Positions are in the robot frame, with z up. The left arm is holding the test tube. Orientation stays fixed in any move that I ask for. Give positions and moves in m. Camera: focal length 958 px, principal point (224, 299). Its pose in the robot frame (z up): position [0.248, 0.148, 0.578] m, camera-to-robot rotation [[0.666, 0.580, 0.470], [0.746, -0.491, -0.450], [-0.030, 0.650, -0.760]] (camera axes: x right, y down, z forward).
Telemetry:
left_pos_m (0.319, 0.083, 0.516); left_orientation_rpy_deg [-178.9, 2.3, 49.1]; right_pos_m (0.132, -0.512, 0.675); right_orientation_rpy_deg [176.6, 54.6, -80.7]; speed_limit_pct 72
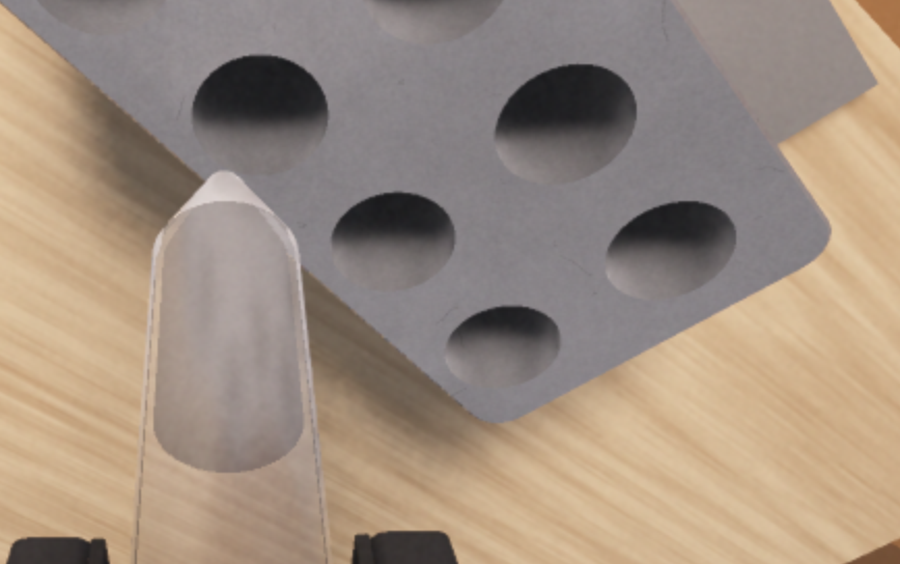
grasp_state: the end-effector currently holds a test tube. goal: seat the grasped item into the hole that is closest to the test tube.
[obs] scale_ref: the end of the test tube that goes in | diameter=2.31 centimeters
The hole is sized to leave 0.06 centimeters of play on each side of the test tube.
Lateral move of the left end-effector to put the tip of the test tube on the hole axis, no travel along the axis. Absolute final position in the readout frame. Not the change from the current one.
(0.318, 0.092, 0.516)
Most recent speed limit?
72%
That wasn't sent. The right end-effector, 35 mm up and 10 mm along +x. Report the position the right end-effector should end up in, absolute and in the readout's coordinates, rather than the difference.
(0.142, -0.512, 0.710)
